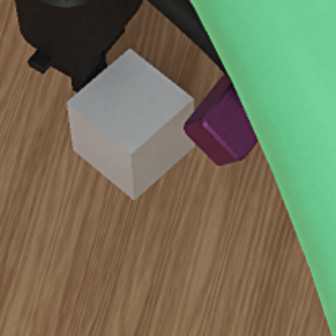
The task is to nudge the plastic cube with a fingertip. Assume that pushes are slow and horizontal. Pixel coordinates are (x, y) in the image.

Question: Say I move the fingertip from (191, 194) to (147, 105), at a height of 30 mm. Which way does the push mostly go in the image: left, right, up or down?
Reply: up

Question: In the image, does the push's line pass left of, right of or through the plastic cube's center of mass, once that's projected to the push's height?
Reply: Right of it

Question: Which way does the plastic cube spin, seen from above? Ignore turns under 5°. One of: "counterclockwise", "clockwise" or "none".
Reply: counterclockwise
